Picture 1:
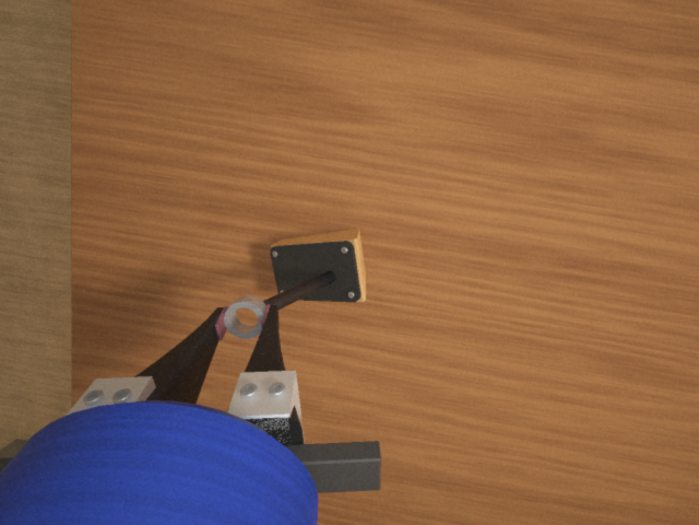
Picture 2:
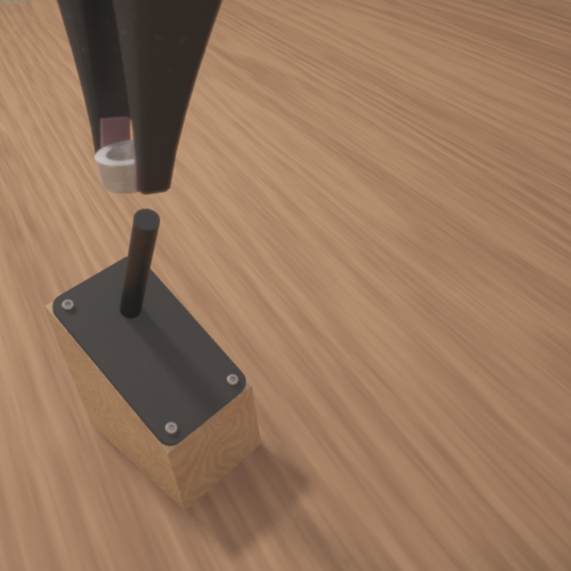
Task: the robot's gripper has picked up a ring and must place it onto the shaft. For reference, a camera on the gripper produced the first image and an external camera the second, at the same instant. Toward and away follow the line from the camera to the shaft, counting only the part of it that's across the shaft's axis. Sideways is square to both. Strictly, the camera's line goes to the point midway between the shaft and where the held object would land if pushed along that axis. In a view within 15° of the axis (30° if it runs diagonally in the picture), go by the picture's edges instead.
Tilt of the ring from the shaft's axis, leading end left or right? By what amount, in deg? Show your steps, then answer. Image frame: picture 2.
Leading end at (134, 179)
10 mm back along its center line: (127, 146)
If it were straight, that would be at (137, 156)
The difference has a component of 12.5 px left
At about 3.73 px/mm, that's 12.5 / 3.73 = 3.4 mm
Its tail end leans asin(3.4 / 10) = 20° that way, so its leading end points right
So: Right, 20 degrees
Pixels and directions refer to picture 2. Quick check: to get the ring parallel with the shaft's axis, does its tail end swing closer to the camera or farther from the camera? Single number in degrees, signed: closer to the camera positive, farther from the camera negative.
26
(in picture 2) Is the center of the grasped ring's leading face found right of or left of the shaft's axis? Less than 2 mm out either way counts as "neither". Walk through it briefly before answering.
Leading end at (134, 179), shaft at (146, 219)
Gap along the axis ≈ 16.5 mm
Pushed straight on, it lands at (129, 212)
Its miss has a component of 18.1 px left
Scale that way ≈ 3.32 px/mm
Offset = 18.1 / 3.32 = 5.5 mm
So: Left
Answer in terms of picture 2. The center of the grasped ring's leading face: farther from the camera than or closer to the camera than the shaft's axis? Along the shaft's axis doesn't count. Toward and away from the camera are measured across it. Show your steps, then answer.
Picture 2: leading end at (134, 179), shaft at (146, 219)
Picture 1: leading end at (249, 313), shaft at (267, 307)
Let g be the gap along the axis, d the offset away from picture 2's camera, and s the offset to the right in picture 2
s ≈ -5.4 mm
In picture 2 it looks 10.5 mm out along the axis: 0.58 g + 0.81 d + 0.02 s = 10.5
In picture 1 it looks 9.0 mm out along the axis: 0.76 g - 0.27 d + 0.59 s = 9.0
Solving: g = 16.5 mm, d = 1.3 mm
So: Farther
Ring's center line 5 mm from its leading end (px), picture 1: (246, 317)
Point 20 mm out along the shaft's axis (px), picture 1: (238, 321)
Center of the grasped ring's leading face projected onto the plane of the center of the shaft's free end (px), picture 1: (272, 302)
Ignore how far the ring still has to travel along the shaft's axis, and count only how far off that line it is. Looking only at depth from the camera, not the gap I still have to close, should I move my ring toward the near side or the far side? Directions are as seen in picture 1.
Toward the far side.
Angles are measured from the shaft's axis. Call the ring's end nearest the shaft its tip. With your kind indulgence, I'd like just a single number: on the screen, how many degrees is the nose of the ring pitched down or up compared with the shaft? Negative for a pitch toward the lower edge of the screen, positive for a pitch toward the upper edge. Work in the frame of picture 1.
+14°
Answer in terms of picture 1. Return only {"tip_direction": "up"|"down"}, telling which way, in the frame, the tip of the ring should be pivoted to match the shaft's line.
{"tip_direction": "down"}
